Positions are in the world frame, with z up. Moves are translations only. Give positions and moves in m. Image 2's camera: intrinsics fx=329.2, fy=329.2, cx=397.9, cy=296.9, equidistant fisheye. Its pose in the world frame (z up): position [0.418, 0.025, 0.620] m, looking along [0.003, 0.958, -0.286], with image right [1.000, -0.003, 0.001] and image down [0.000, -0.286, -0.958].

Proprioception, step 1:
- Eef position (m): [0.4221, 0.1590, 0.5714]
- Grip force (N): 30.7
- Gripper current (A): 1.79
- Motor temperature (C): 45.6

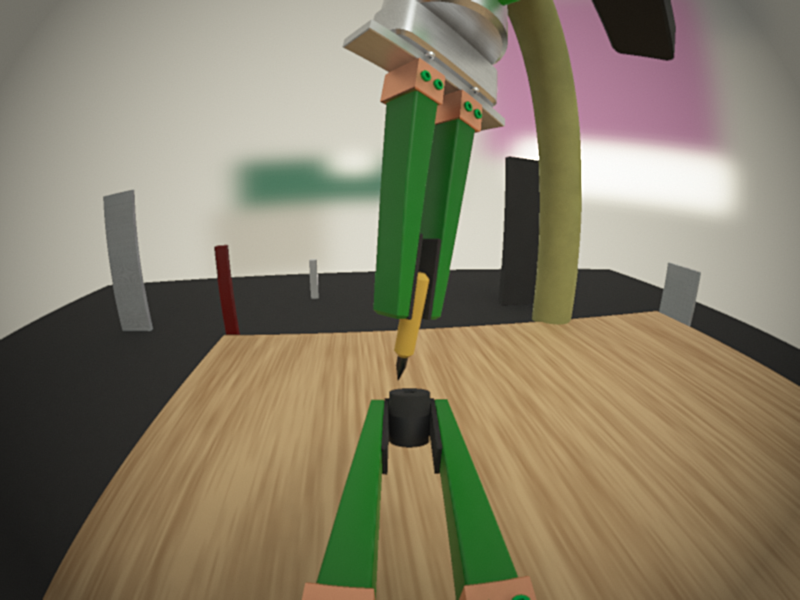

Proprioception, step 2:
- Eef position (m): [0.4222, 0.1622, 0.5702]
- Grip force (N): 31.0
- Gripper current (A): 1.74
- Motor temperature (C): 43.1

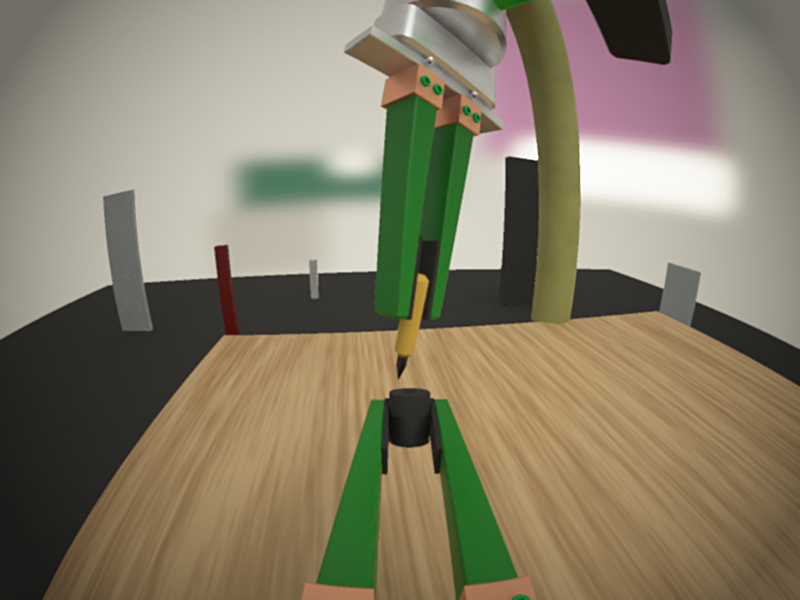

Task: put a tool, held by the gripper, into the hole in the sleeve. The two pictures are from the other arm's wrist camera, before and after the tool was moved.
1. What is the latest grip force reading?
31.0 N
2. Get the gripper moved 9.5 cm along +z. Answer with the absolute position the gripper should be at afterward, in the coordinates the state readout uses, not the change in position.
[0.4222, 0.1622, 0.6652]
